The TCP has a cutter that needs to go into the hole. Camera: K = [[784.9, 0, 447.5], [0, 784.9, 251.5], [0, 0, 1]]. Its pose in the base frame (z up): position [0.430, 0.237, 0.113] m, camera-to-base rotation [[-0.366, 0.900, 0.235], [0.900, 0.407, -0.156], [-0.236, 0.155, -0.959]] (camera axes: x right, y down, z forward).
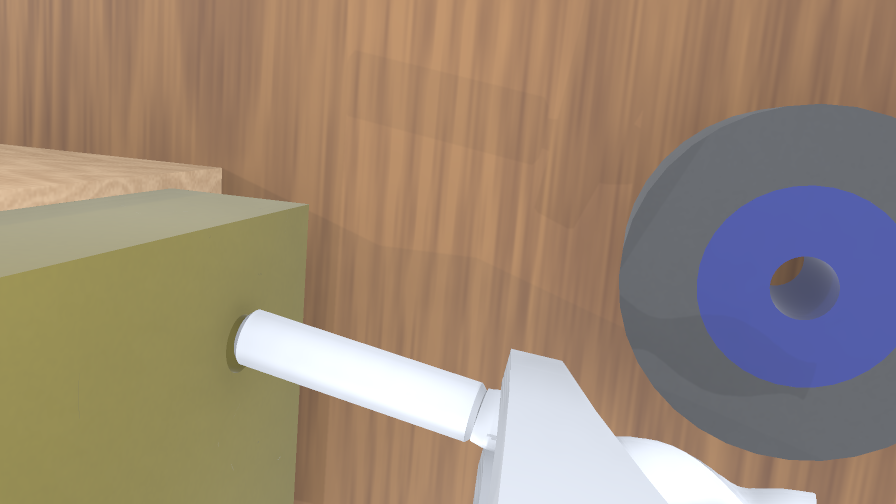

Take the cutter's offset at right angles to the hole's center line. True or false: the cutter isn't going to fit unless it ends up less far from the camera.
False

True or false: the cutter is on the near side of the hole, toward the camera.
True

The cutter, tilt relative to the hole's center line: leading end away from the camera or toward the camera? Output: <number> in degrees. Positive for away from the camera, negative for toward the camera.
-3

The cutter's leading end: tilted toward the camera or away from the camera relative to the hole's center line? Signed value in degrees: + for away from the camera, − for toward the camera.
-3

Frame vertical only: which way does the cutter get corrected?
Toward the bottom

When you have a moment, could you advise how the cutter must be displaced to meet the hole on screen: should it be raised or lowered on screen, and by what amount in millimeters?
Lowered, 1 mm

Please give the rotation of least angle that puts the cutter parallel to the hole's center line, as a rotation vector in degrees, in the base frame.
[0, 0, 9]

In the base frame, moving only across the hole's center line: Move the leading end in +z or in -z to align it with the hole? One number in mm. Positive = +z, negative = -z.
0

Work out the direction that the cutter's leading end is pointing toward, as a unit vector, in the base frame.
[0.14, -0.99, 0.00]
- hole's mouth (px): (241, 343)
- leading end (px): (246, 335)
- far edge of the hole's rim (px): (253, 345)
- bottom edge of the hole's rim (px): (235, 373)
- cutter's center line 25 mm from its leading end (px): (445, 402)
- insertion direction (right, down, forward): [-0.97, -0.12, 0.22]
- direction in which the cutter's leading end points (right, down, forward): [-0.94, -0.28, 0.19]

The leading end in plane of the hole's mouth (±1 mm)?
yes
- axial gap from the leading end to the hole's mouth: 1 mm
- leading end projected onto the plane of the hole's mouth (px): (240, 334)
